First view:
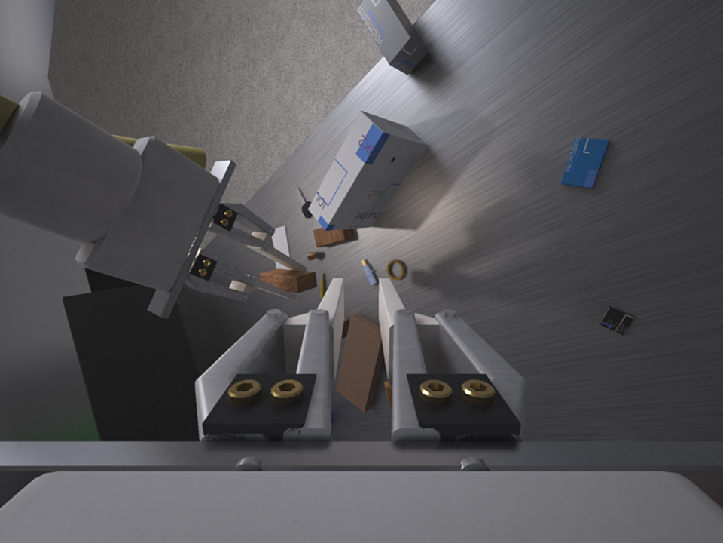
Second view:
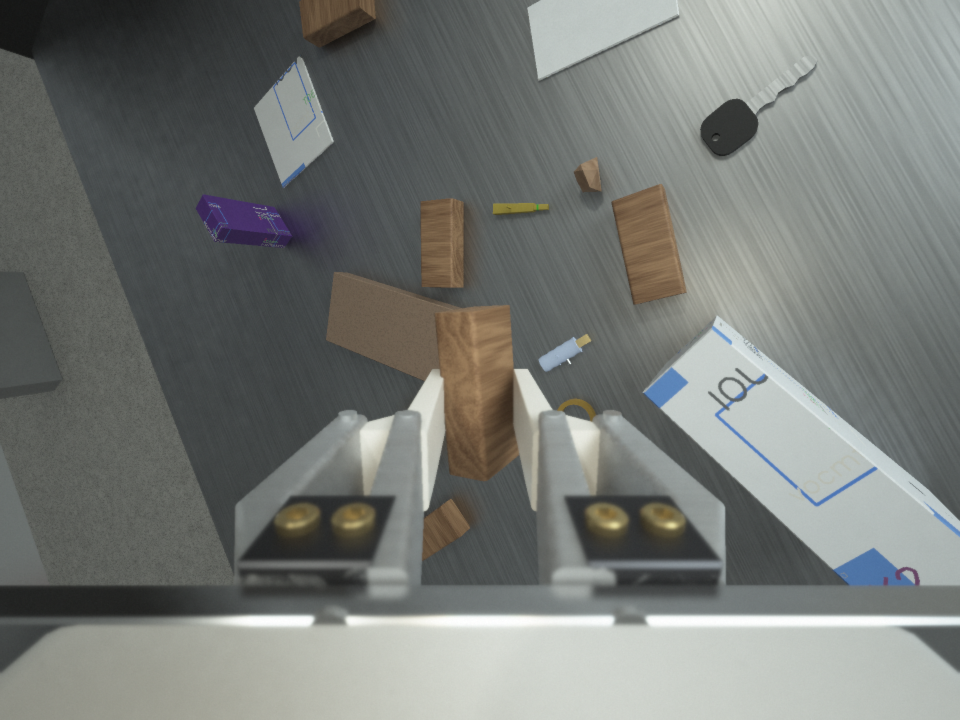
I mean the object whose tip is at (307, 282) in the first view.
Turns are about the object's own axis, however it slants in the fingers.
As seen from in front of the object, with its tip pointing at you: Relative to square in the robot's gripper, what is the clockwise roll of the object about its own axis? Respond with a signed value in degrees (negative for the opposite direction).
-31
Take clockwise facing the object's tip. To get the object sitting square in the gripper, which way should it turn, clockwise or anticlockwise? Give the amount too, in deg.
clockwise, 31 degrees
